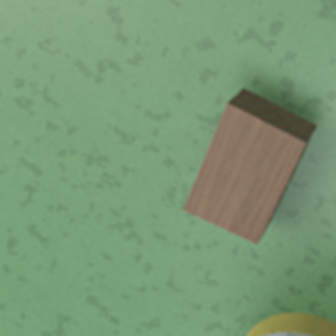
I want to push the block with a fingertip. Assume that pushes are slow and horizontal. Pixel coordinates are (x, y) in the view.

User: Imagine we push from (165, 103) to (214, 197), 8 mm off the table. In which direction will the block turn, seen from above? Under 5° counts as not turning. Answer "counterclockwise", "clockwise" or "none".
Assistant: counterclockwise
